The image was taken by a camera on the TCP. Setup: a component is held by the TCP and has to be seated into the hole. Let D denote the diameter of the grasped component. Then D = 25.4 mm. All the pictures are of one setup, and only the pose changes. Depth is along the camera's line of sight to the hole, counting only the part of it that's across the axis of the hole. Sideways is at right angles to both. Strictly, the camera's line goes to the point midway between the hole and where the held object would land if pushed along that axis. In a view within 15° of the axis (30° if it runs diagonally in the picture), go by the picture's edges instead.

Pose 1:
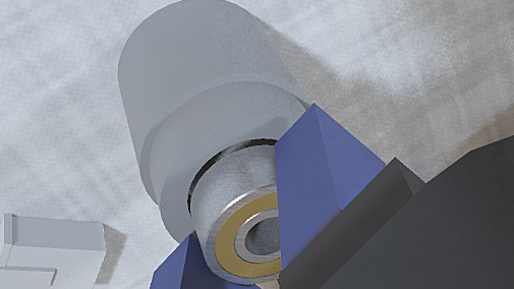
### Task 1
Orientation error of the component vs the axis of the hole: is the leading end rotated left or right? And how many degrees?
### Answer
0.0°

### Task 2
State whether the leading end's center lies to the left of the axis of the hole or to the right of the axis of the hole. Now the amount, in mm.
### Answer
0.1 mm left
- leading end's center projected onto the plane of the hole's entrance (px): [248, 189]

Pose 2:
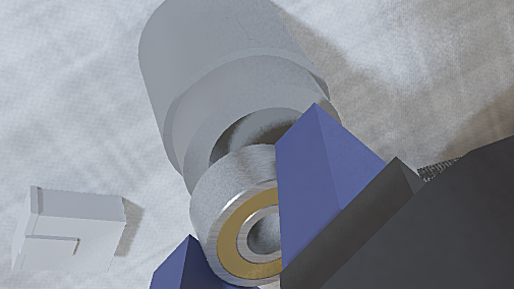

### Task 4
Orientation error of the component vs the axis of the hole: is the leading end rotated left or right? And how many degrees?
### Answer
4.6° left

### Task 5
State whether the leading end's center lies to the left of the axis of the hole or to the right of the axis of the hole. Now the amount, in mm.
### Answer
6.8 mm left
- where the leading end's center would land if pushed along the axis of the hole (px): [234, 161]

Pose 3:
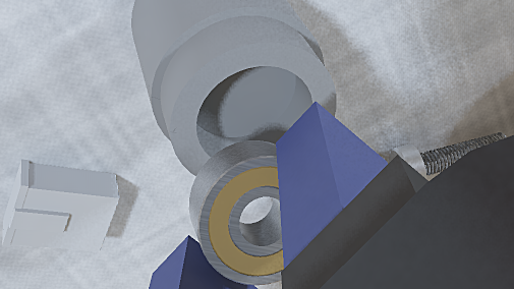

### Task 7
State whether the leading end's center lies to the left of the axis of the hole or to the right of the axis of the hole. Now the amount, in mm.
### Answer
8.0 mm left
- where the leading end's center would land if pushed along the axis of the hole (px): [235, 165]

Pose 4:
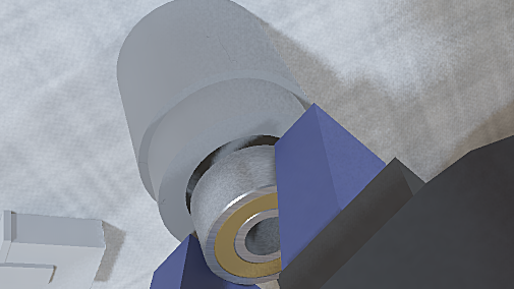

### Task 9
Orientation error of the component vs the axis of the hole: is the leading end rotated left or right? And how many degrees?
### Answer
0.0°

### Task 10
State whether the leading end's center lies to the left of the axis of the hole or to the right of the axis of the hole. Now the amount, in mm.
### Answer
0.0 mm
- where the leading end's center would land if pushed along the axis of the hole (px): [247, 186]

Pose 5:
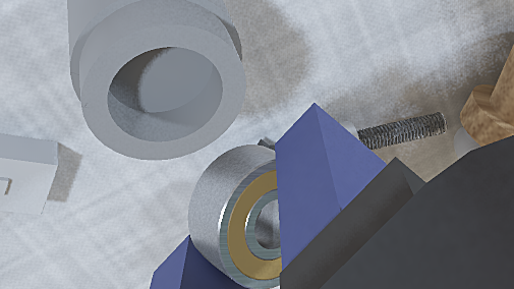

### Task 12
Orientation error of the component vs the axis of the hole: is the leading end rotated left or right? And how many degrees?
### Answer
23.3° left

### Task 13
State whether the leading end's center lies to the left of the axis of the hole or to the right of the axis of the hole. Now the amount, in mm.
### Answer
9.3 mm right
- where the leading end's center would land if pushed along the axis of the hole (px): [216, 124]

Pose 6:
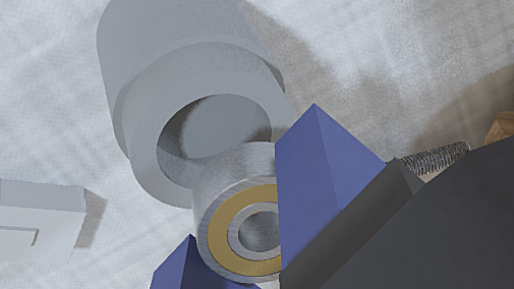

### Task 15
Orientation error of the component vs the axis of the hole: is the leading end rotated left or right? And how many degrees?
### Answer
5.6° right

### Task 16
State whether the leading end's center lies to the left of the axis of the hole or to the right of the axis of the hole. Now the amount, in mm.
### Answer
3.2 mm right
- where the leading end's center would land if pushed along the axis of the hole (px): [234, 150]

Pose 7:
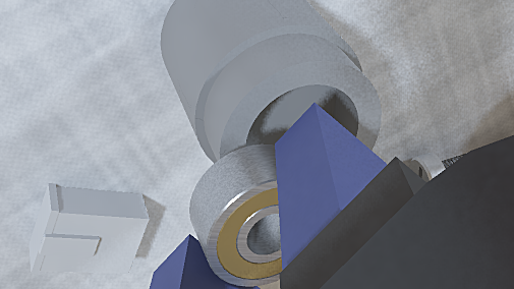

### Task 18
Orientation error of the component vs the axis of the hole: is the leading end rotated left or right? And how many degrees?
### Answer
2.5° left

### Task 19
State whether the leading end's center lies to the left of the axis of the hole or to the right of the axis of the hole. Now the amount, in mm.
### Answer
15.9 mm left
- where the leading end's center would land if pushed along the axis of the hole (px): [240, 178]

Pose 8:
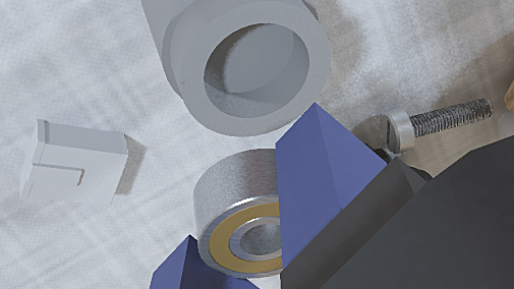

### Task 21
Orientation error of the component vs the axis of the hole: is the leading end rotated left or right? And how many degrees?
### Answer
9.8° right

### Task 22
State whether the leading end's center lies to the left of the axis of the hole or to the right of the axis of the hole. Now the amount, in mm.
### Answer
12.0 mm left
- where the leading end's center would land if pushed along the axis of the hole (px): [220, 112]
